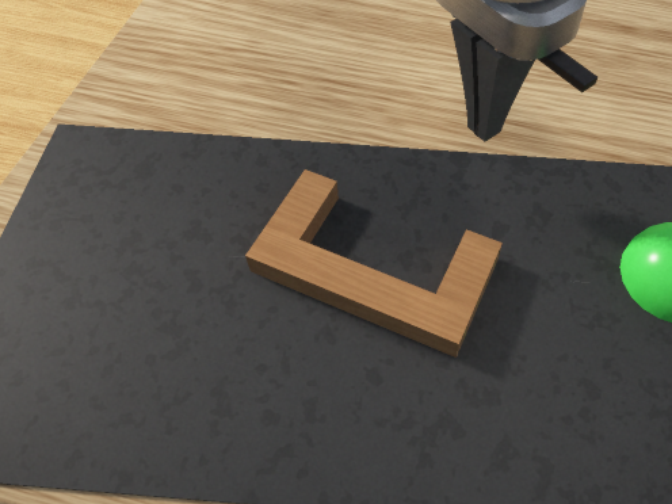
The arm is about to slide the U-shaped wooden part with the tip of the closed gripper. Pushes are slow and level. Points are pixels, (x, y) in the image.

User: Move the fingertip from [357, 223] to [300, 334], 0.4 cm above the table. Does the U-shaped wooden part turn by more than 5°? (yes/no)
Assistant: yes
